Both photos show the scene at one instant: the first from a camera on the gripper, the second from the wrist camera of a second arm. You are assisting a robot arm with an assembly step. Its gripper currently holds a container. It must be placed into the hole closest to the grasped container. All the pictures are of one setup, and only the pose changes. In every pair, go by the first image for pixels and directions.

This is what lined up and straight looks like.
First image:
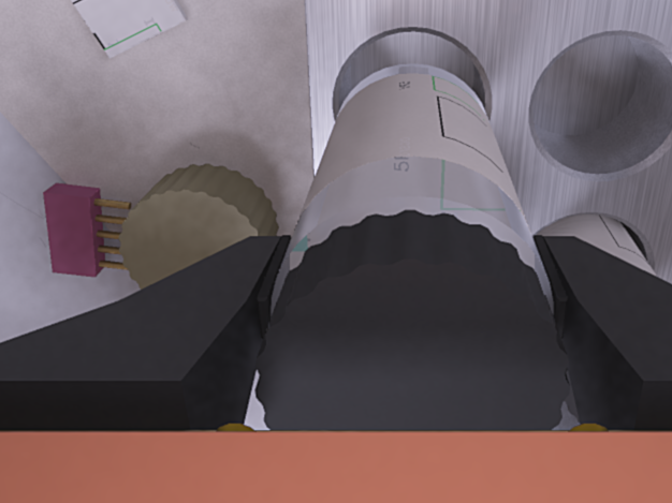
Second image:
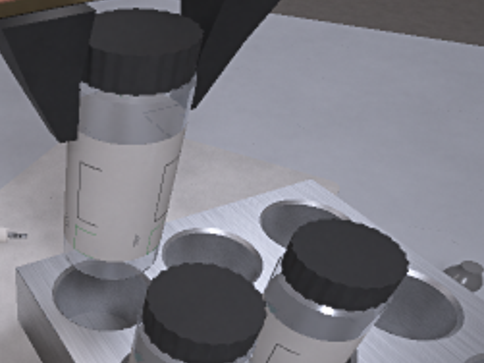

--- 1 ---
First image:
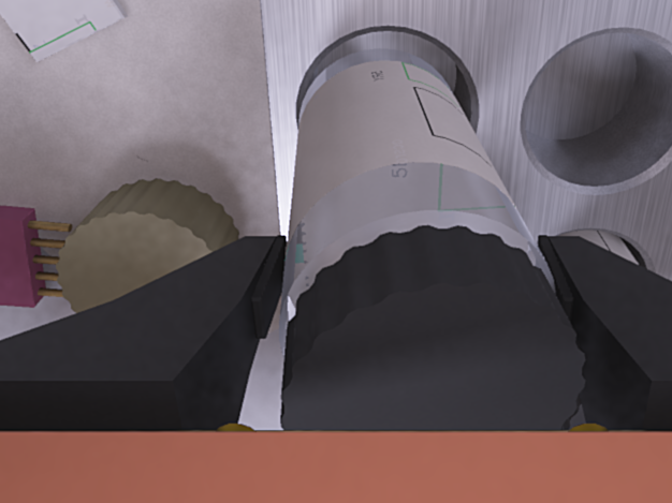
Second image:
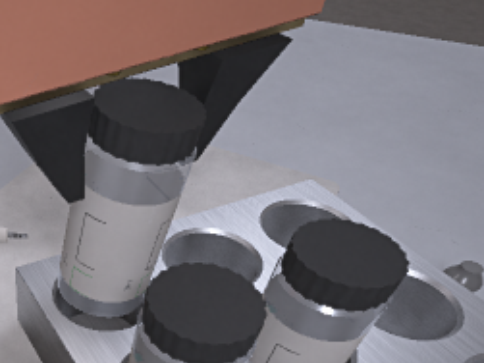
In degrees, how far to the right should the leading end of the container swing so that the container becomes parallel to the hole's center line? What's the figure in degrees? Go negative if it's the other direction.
5
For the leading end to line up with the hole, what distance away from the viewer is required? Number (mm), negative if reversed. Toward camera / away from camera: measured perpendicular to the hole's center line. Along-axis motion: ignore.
0.2

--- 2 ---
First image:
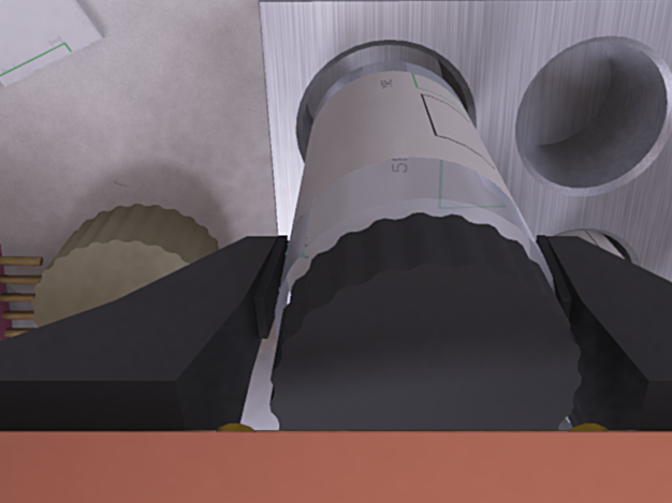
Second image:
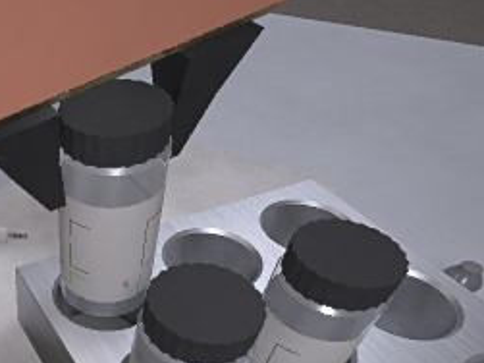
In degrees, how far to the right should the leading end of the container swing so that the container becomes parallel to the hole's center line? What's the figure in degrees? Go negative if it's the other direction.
-4
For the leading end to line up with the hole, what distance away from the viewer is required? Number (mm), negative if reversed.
0.1

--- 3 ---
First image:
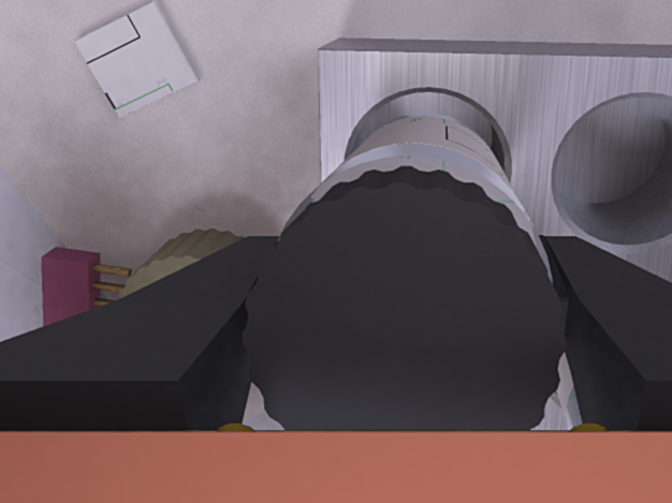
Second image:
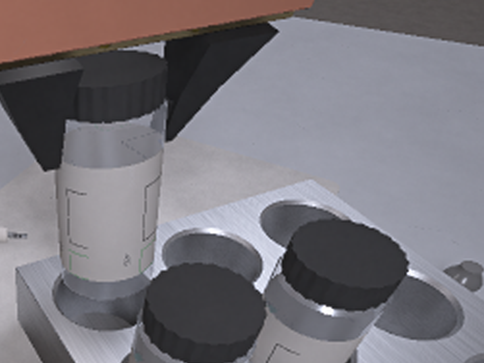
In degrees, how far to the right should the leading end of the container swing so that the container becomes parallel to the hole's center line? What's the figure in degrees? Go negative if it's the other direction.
-2
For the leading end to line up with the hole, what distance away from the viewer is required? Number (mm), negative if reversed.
-0.9

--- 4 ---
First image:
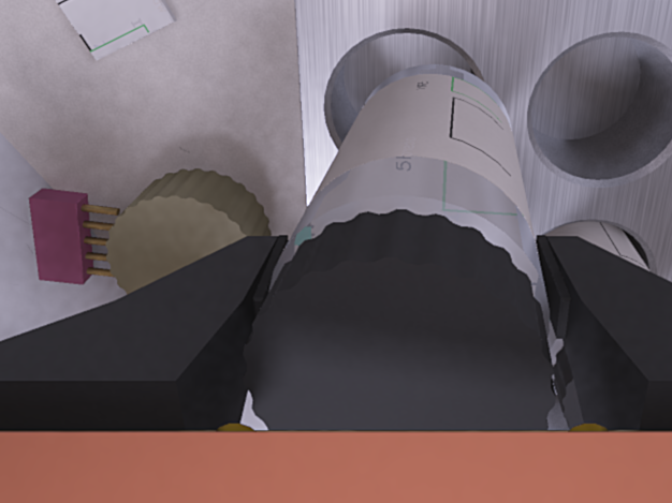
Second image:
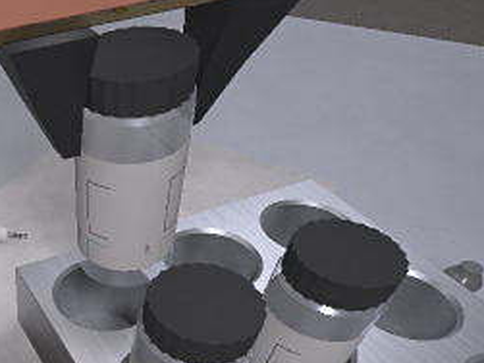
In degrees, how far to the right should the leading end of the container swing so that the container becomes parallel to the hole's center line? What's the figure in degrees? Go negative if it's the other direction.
-5
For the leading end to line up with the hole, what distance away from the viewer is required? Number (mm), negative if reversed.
-1.2

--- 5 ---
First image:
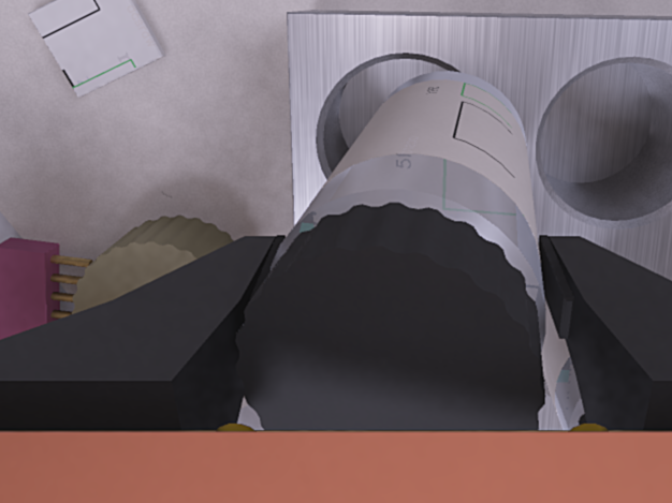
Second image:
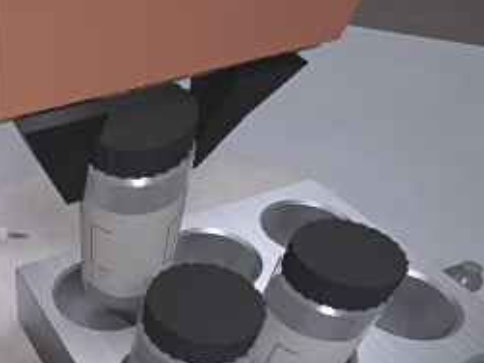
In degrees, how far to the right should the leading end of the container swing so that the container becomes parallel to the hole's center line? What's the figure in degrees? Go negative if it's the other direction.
-9
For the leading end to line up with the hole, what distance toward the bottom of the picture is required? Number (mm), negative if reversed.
0.9
